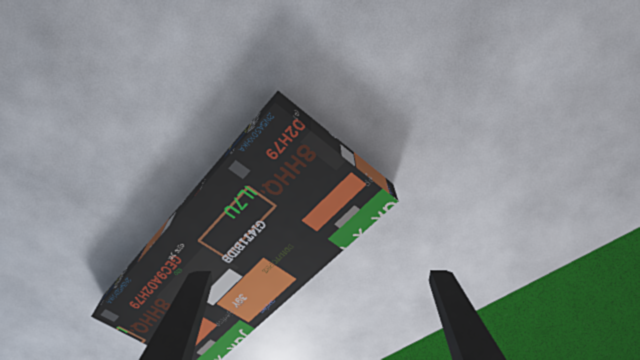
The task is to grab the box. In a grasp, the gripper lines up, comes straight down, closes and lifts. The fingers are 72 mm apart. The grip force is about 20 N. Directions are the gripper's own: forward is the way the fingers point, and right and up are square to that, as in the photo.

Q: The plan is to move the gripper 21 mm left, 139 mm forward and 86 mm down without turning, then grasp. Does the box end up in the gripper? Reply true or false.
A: false

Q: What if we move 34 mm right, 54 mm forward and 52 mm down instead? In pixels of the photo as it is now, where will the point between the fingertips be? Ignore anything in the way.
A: (387, 282)

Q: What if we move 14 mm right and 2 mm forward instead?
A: (362, 272)
